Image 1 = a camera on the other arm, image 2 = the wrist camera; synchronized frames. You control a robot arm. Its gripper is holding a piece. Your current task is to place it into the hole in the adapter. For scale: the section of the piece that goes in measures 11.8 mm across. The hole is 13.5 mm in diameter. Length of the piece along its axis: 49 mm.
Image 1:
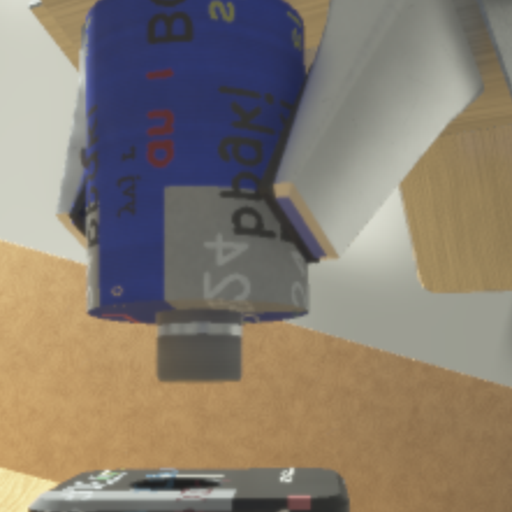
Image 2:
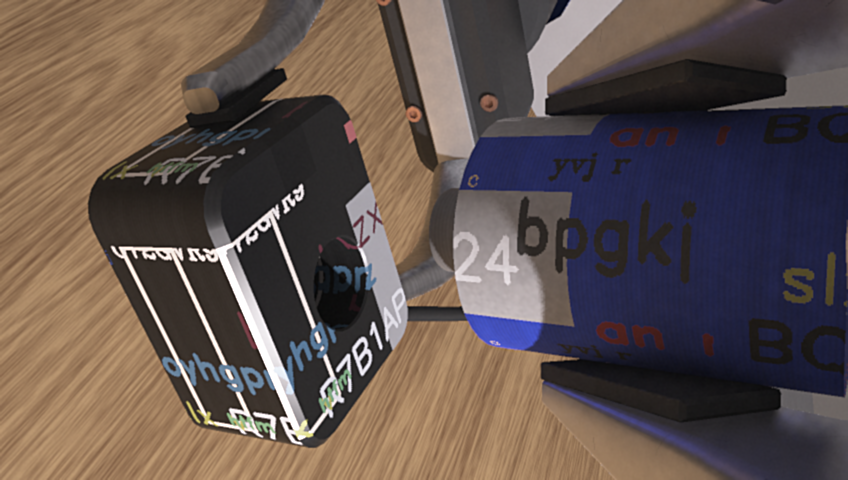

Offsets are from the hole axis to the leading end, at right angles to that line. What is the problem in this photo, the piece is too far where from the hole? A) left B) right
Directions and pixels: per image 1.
B

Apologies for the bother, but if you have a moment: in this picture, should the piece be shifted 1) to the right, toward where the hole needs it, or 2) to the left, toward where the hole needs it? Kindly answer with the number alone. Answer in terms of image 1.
2

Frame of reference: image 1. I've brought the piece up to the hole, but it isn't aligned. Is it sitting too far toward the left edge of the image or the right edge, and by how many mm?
The right edge, 4 mm

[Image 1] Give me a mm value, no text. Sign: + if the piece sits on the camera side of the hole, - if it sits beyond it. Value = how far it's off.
8

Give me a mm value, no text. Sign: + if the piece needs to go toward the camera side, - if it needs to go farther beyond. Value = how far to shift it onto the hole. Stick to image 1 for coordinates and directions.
-8

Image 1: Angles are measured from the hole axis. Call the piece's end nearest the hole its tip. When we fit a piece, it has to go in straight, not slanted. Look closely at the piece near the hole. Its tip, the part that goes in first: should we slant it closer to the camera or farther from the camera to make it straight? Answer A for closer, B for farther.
B
